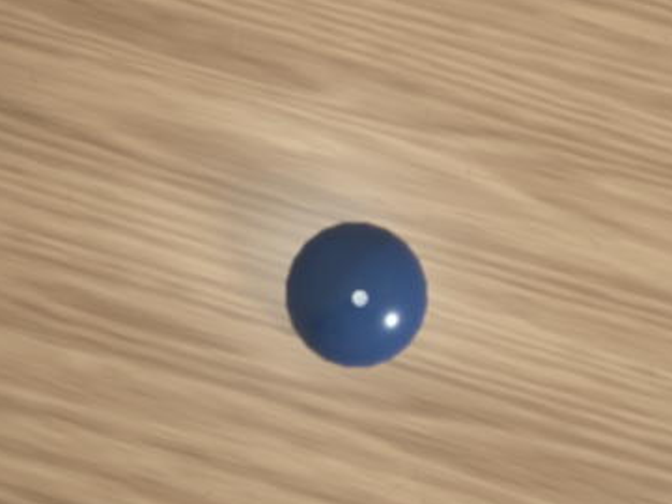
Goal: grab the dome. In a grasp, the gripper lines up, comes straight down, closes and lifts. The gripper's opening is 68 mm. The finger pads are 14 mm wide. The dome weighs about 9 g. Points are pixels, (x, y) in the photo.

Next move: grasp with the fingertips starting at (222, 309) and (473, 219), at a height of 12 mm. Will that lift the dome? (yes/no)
no
